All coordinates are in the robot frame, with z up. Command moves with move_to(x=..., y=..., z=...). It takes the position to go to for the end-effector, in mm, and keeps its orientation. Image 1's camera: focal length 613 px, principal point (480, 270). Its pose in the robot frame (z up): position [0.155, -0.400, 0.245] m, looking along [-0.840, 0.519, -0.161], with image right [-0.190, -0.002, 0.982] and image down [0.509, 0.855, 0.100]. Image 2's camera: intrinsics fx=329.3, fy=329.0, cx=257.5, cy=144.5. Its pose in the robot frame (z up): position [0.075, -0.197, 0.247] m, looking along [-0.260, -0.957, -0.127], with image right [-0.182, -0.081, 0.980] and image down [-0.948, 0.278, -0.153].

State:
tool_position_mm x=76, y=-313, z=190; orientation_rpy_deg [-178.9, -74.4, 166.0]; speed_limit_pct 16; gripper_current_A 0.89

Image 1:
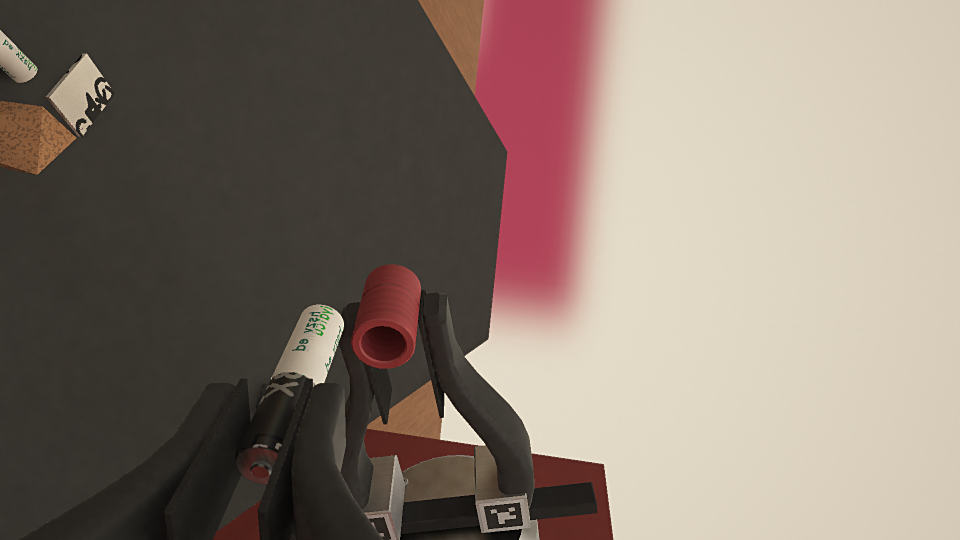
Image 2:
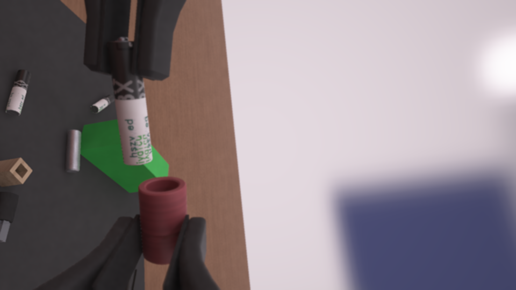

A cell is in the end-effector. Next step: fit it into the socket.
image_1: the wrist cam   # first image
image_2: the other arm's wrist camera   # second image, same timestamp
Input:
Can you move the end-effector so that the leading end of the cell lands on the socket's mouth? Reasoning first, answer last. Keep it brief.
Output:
Now at x=76, y=-313, z=190
Move by x=-7, y=11, z=12
x: 76 - 7 = 69
y: -313 + 11 = -302
z: 190 + 12 = 202
Answer: move_to(x=69, y=-302, z=202)
